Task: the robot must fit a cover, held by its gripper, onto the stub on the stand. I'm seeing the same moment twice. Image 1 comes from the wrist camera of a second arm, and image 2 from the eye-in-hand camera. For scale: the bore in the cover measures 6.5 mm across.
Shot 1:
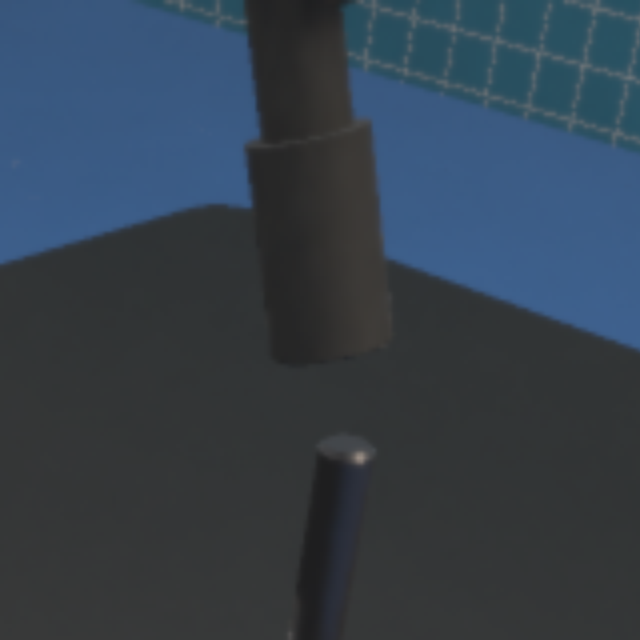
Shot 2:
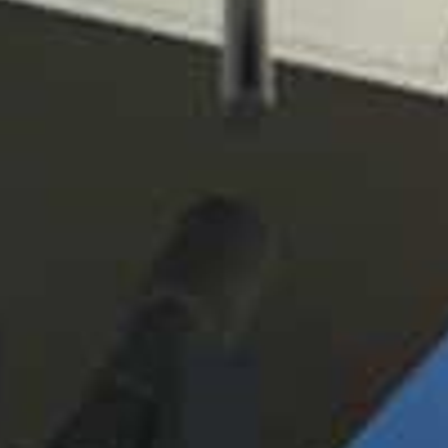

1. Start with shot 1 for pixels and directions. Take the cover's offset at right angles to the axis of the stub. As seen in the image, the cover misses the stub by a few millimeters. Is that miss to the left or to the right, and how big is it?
To the left, 3 mm

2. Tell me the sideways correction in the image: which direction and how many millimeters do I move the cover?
Right, 3 mm

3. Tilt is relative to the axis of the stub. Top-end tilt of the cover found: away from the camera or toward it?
The top end is tilted 8.4° away from the camera.

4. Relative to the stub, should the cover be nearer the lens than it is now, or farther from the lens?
Farther

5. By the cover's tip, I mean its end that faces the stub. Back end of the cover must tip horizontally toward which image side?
Right

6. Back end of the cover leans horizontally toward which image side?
Left

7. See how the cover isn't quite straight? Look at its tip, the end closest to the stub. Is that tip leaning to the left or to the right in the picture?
Right
